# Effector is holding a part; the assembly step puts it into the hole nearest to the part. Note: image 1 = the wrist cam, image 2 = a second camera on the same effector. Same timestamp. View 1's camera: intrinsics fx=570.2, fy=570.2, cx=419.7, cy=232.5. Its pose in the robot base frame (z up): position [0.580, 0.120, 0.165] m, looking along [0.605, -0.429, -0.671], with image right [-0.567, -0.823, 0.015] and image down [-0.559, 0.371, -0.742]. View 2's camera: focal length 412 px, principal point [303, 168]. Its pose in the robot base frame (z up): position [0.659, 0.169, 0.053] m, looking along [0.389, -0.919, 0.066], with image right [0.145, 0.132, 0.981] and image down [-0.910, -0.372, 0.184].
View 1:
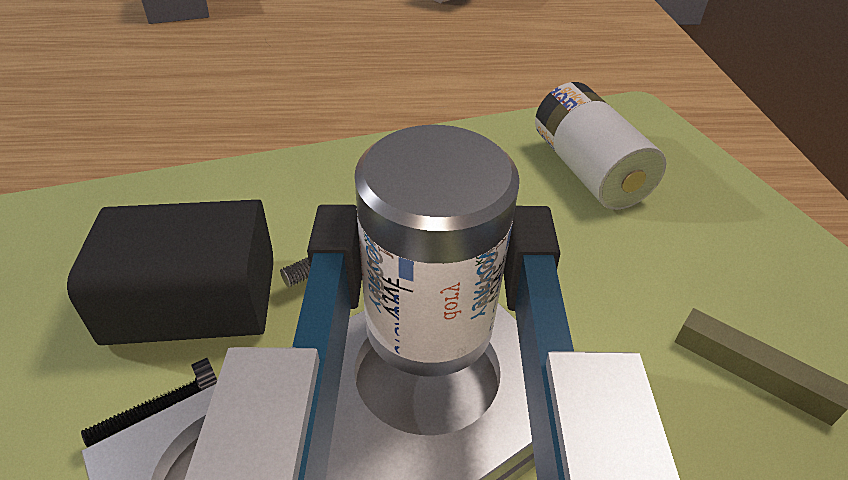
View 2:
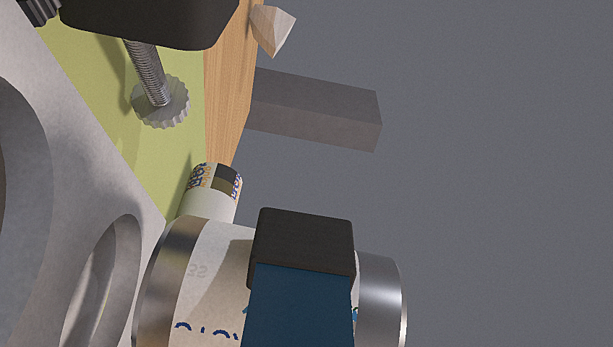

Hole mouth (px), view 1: [427, 367]
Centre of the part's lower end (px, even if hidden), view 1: [429, 324]
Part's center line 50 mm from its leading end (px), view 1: [435, 200]
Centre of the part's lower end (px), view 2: [159, 284]
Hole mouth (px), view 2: [107, 304]
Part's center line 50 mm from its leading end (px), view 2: [347, 322]
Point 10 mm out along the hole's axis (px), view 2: [149, 310]
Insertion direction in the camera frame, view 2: [-0.98, -0.18, -0.07]
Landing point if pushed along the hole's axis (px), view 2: [122, 277]
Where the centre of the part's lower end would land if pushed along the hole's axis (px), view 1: [428, 344]
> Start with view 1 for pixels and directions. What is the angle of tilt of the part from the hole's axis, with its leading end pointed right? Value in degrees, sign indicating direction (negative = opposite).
-0.4
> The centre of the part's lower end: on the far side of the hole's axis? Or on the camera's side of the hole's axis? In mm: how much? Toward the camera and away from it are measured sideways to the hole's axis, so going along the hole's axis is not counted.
Far side, 8.6 mm
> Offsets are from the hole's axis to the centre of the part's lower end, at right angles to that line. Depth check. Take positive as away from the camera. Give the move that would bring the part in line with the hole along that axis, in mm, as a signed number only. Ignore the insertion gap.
-8.6
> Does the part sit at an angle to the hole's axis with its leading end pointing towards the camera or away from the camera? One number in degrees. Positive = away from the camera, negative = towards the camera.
2.5
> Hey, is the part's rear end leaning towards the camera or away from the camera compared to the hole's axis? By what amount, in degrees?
Towards, 2.5°
